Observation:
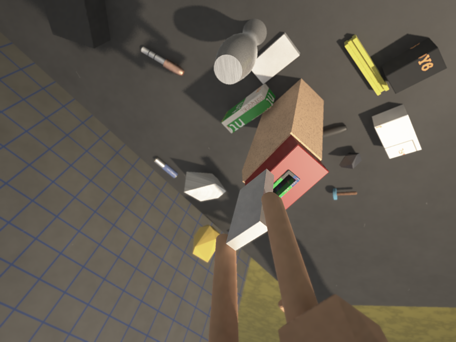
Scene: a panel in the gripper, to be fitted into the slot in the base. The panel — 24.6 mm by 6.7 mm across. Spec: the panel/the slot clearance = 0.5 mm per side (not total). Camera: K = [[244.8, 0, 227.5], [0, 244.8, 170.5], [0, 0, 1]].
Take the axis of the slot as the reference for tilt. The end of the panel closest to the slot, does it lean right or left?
It leans right.
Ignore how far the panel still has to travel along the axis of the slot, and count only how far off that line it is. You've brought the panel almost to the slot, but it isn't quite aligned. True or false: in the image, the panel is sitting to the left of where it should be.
True
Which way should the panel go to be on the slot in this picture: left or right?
right
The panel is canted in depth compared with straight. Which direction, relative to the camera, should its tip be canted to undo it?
Away from the camera
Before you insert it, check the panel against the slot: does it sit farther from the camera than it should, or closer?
Closer
